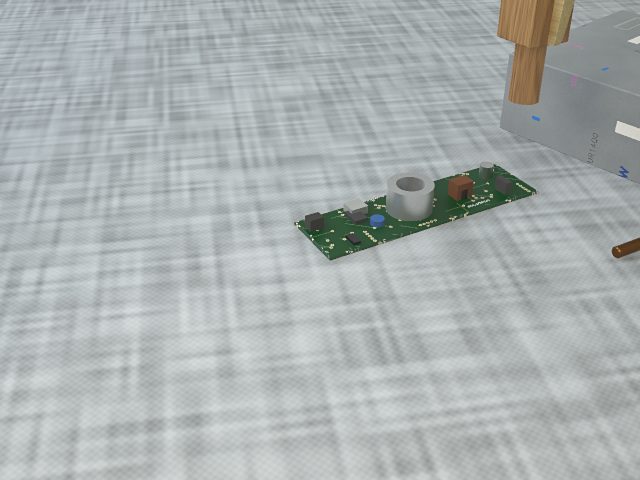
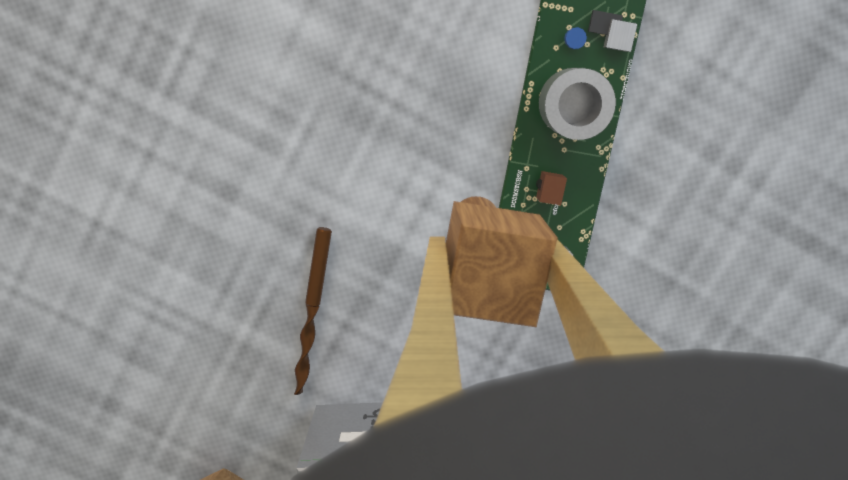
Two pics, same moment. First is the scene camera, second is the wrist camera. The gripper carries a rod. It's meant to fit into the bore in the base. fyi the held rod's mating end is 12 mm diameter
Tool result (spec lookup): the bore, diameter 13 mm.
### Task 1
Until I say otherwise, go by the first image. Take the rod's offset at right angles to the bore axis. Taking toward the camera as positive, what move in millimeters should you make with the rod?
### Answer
-2 mm

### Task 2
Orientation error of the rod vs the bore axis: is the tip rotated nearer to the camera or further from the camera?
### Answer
Nearer

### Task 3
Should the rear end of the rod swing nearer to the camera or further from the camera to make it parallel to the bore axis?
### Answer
Nearer

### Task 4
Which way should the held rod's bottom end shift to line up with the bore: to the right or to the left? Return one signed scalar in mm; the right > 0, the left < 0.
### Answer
-42

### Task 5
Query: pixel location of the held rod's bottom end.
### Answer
(523, 99)

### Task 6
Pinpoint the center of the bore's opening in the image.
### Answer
(410, 184)

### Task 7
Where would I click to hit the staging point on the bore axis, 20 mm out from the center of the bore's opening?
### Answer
(413, 143)

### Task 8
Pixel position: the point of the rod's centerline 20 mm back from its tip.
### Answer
(530, 50)

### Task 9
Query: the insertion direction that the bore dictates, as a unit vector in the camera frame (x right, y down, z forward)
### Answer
[0.00, 0.83, 0.55]

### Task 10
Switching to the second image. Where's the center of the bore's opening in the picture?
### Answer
(580, 104)

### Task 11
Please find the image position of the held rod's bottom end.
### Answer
(475, 219)

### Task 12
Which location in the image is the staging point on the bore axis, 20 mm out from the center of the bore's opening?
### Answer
(595, 108)

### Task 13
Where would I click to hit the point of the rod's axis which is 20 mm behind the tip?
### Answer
(485, 243)

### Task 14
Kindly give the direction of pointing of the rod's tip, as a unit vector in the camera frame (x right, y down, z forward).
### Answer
[-0.05, -0.29, 0.96]

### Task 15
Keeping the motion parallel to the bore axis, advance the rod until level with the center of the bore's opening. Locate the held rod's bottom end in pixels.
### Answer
(465, 189)

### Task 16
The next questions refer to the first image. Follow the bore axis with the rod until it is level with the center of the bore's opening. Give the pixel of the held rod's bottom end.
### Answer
(509, 195)
